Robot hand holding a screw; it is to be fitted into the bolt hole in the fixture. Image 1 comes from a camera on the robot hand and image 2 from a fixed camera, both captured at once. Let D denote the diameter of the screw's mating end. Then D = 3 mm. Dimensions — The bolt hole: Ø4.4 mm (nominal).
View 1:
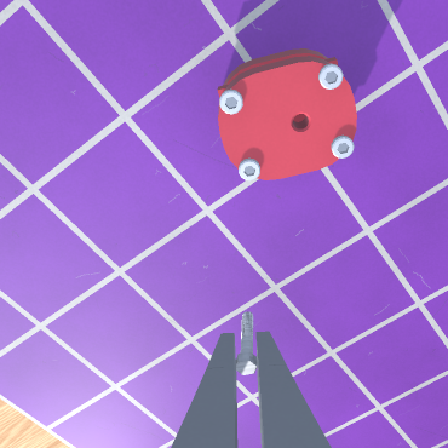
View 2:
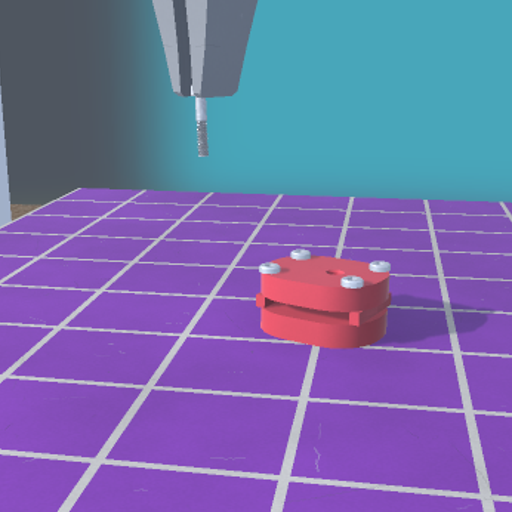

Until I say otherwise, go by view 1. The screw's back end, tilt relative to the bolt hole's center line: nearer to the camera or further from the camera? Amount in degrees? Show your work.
Tip at (247, 315)
10 mm back along its center line: (247, 341)
If it were straight, that would be at (248, 341)
The difference has a component of 0.4 px further from the camera
At about 3.24 px/mm, that's 0.4 / 3.24 = 0.1 mm
Its back end leans asin(0.1 / 10) = 1° that way, so its tip points nearer to the camera
Answer: 1° further
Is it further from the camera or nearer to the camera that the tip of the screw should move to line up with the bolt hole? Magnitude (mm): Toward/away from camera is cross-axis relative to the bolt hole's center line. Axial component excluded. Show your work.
View 1: tip at (247, 315), bolt hole at (301, 122)
View 2: tip at (203, 156), bolt hole at (335, 272)
Let g be the gap along the axis, d the offset away from view 1's camera, and s the offset to the right in view 1
s ≈ -22.2 mm
In view 1 it looks 39.9 mm out along the axis: 0.32 g + 0.92 d + 0.22 s = 39.9
In view 2 it looks 30.5 mm out along the axis: 0.96 g - 0.23 d - 0.13 s = 30.5
Solving: g = 37.3 mm, d = 35.7 mm
Answer: 35.7 mm nearer
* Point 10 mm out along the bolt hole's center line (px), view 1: (305, 133)
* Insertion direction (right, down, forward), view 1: [-0.06, -0.51, 0.86]
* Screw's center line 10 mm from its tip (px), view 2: (201, 118)
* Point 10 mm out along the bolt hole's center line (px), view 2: (336, 240)
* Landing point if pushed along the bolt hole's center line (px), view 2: (204, 286)
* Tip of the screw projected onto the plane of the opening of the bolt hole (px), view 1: (244, 243)
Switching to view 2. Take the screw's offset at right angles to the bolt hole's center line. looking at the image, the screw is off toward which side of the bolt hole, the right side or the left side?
the left side
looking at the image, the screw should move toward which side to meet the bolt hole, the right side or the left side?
the right side
